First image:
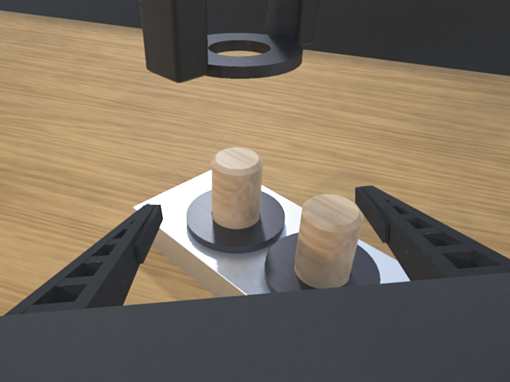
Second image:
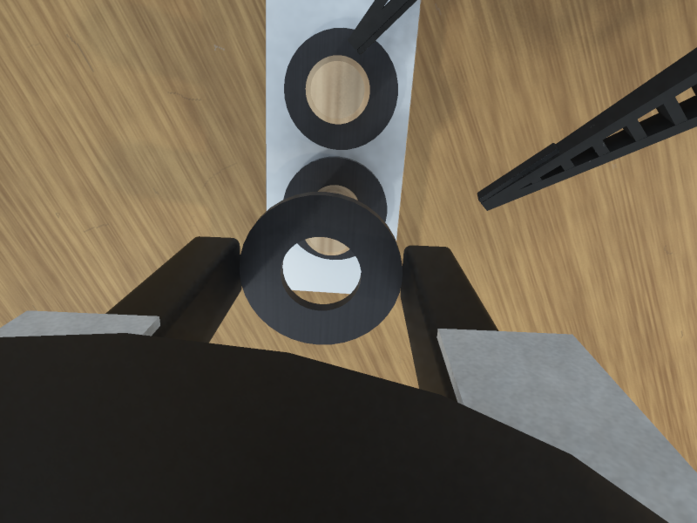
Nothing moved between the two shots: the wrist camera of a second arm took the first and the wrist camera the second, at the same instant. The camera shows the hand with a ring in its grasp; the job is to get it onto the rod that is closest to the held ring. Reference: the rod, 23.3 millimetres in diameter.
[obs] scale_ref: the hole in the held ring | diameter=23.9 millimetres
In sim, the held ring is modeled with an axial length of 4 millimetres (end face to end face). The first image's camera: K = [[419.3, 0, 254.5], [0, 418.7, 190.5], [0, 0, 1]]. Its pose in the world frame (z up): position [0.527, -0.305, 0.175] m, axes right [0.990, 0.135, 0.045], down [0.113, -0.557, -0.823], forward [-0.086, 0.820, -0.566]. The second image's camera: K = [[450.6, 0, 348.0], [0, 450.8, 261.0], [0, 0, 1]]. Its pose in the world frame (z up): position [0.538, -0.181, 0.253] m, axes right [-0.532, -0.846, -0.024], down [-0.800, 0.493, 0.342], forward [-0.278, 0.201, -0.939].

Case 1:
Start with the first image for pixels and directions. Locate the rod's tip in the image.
(237, 157)
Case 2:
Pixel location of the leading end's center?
(239, 59)
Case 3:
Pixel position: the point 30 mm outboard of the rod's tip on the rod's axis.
(238, 93)
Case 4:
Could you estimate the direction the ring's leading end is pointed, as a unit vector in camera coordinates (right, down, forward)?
[-0.01, 0.84, 0.55]
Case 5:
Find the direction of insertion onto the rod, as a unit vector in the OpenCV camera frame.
[-0.05, 0.82, 0.57]
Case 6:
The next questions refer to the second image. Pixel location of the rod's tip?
(330, 229)
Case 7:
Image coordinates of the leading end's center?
(321, 269)
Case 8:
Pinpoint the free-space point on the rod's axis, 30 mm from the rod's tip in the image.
(325, 254)
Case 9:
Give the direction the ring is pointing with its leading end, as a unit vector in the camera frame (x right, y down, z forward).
[0.02, -0.38, 0.92]
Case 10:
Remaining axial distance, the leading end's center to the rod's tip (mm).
43.9 mm
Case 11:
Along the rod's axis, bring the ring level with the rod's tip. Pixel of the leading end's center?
(330, 229)
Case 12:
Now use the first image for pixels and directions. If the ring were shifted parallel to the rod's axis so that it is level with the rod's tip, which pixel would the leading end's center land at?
(237, 157)
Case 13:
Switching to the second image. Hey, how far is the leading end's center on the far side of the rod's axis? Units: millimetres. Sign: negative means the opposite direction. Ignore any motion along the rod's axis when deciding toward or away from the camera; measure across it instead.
0.0
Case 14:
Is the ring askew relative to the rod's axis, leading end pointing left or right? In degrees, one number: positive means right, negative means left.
-0.6
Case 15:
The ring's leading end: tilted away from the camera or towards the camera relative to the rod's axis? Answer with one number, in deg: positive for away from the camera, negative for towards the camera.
-2.3
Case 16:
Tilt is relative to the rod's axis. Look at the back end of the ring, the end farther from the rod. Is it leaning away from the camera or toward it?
Away
